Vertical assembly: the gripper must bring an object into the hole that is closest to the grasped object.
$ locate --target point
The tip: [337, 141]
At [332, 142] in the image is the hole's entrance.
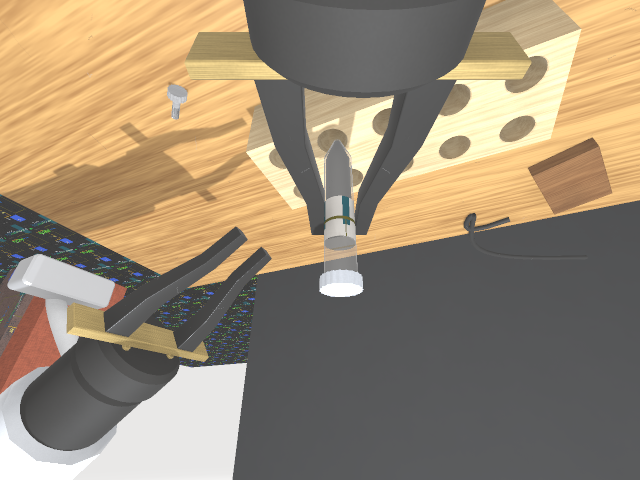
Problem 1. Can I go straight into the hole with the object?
No. Tilt the object's rear end 4° toward the viewer, pivoting on its tip. Shift the object 3 mm to the left and 8 mm away from the viewer. Then guide it straight in.
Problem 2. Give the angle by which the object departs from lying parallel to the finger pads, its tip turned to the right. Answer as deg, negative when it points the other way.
0
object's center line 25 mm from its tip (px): [337, 169]
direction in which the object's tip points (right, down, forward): [0.01, -0.88, 0.48]
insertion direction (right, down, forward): [0.00, -0.84, 0.54]
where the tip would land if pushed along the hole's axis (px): [336, 133]
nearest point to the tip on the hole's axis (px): [332, 150]
